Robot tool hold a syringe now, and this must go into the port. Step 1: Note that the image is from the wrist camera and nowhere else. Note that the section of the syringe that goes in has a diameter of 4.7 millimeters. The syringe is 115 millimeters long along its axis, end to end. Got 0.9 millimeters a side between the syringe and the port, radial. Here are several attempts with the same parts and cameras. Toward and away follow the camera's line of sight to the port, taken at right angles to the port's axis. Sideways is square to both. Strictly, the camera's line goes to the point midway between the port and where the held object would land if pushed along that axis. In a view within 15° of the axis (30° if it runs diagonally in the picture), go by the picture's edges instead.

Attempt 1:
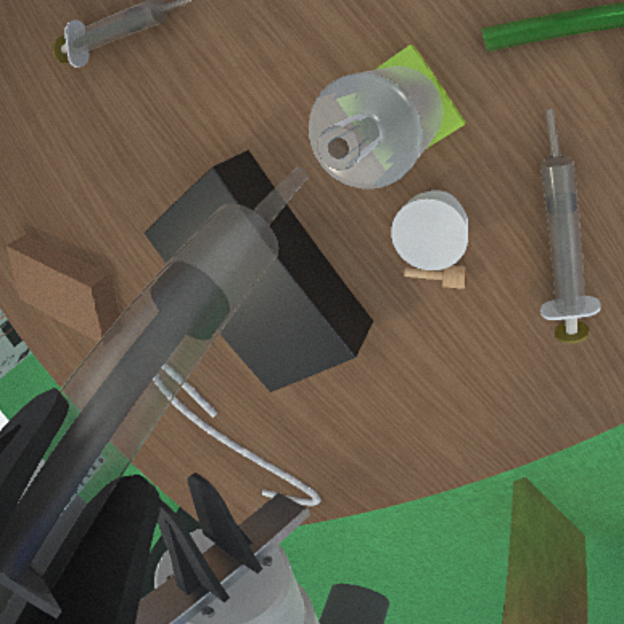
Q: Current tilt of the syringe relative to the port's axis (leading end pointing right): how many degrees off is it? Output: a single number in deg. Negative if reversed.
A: 7

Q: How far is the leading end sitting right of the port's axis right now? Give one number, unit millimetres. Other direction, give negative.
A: 0

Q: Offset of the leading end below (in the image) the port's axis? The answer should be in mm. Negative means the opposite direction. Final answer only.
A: 0

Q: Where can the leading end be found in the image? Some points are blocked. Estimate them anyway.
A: (301, 173)

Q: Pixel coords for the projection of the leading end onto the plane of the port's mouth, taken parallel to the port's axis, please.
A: (337, 149)

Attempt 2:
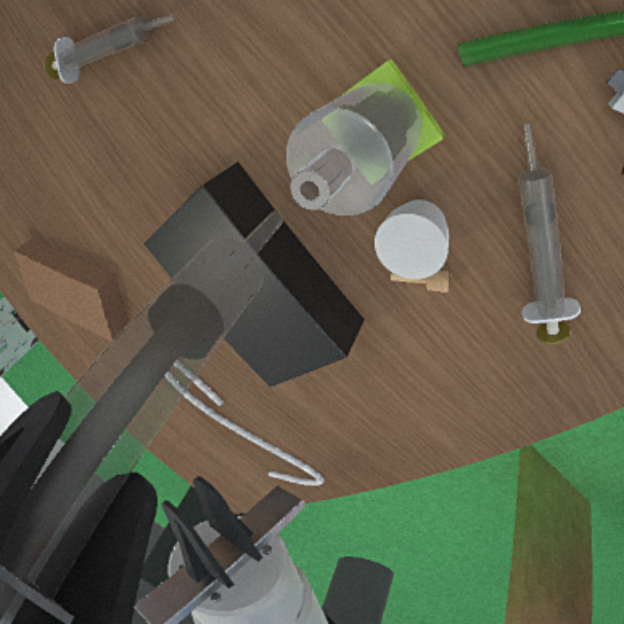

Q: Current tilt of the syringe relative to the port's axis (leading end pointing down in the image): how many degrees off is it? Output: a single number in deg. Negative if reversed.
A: -2

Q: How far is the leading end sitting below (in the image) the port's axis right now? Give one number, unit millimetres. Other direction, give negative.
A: -1

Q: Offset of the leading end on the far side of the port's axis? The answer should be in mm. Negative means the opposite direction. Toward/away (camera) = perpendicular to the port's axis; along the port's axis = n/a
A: -2

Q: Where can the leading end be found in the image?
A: (276, 218)

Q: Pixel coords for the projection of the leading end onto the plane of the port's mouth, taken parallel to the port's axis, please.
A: (310, 185)

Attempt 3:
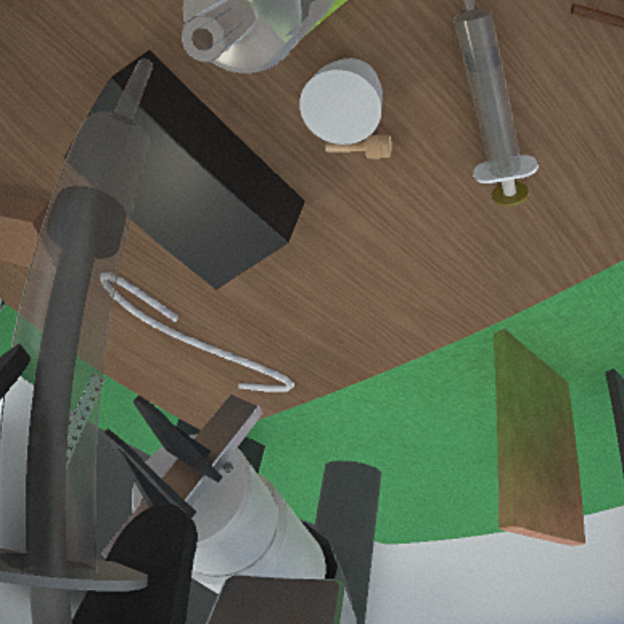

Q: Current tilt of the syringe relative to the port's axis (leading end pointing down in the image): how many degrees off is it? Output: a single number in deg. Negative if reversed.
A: -20

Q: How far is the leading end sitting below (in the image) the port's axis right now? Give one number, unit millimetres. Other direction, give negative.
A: -3

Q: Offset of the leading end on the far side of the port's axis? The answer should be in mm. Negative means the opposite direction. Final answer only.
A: 4

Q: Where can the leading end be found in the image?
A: (145, 64)

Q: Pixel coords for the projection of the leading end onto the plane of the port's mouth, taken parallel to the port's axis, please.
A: (185, 36)

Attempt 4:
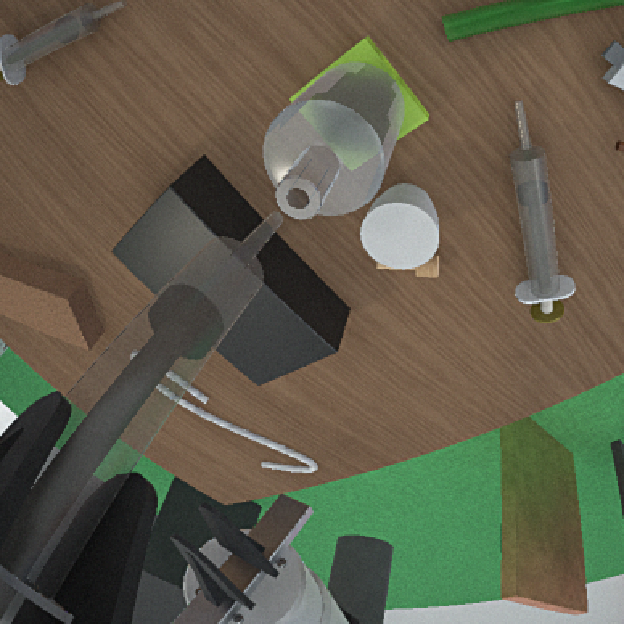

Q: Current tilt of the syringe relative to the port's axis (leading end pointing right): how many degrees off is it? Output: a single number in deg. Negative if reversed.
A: 6

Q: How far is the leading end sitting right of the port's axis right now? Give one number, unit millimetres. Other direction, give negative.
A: -2

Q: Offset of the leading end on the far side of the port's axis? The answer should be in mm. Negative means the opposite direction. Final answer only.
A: 4

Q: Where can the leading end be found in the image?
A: (276, 218)

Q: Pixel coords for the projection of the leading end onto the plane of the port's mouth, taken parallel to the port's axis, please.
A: (285, 204)

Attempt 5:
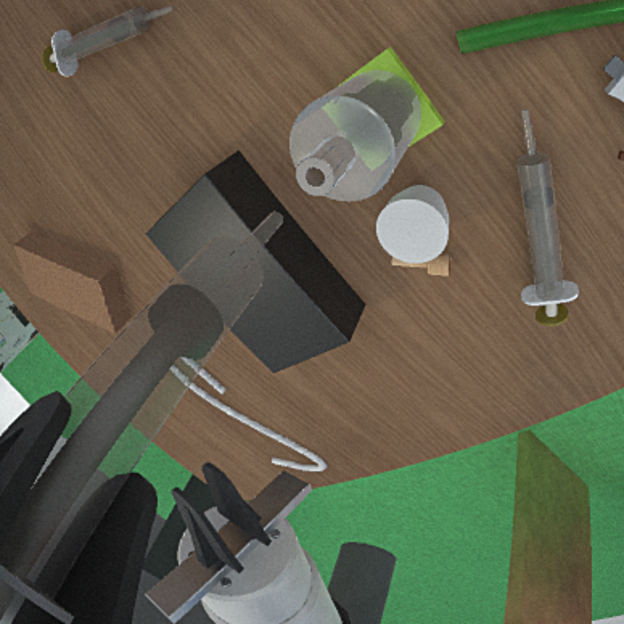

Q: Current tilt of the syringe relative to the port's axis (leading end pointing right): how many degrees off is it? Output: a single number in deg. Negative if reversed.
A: 0

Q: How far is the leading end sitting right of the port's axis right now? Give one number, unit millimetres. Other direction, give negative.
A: 0

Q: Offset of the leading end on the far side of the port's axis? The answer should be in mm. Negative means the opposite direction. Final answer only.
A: 0

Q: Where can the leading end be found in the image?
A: (276, 218)

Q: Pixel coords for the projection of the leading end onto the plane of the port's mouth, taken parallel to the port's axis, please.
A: (315, 177)

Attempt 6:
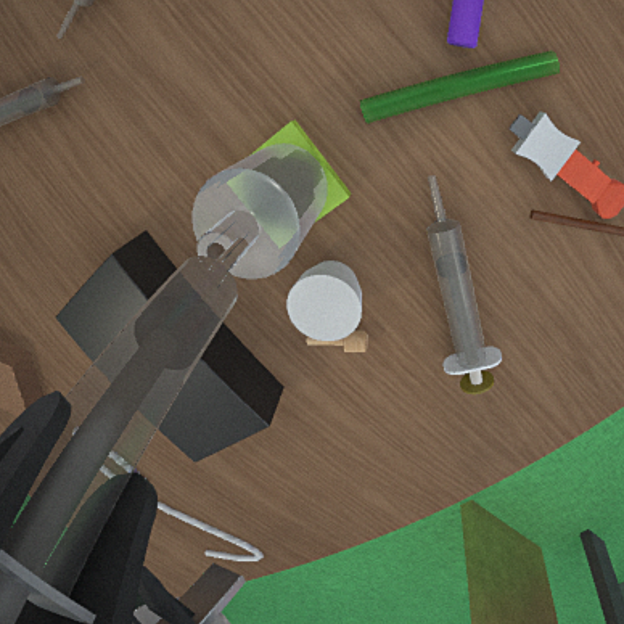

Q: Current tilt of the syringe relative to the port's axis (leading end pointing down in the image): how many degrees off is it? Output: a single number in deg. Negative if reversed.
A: -2

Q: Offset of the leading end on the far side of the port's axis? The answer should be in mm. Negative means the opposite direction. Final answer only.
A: -11

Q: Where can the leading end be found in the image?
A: (241, 243)

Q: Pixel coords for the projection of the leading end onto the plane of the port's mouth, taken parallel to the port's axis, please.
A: (247, 237)

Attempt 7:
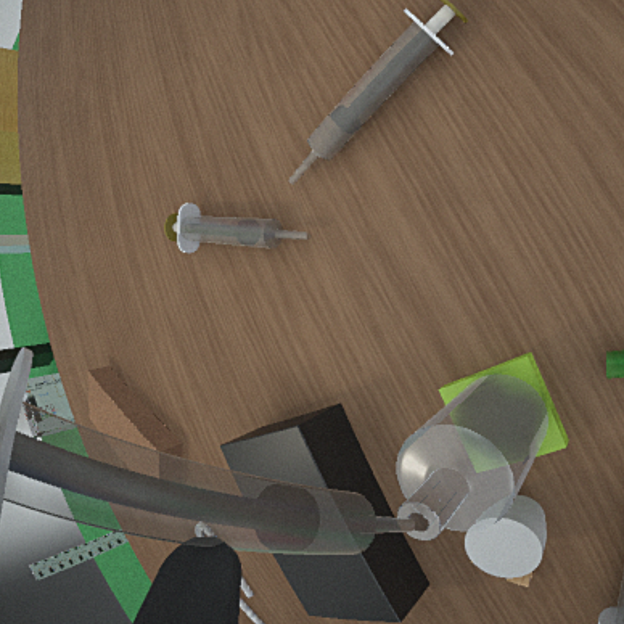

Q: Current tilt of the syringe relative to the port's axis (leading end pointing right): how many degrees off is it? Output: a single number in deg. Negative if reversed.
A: 26

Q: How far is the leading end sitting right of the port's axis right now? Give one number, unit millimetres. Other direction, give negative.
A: -1

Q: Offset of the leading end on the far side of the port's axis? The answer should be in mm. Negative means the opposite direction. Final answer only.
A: 1

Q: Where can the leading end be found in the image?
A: (409, 525)

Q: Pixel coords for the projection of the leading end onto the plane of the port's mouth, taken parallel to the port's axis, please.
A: (413, 521)

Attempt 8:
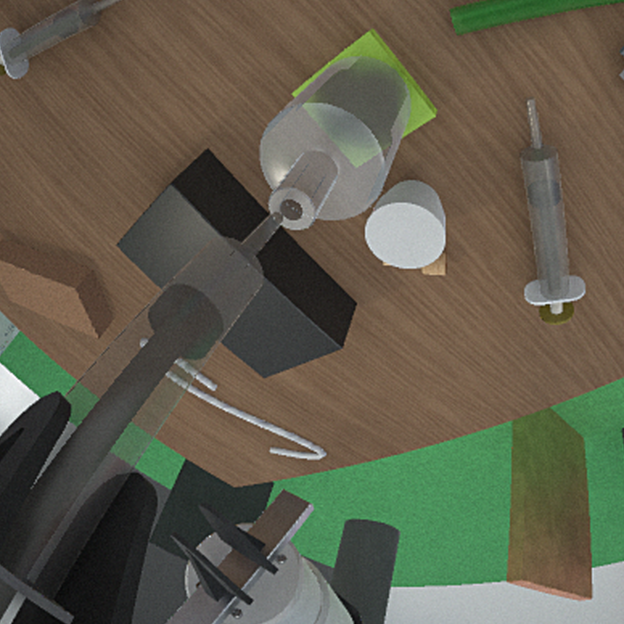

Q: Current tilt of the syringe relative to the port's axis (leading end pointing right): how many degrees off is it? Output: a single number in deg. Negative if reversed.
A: 6

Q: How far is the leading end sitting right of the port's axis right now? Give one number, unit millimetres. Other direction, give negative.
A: -2

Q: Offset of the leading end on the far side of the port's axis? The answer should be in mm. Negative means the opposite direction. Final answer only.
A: 4

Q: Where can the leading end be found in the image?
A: (276, 218)

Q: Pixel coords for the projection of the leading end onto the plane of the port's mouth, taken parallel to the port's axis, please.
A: (279, 214)
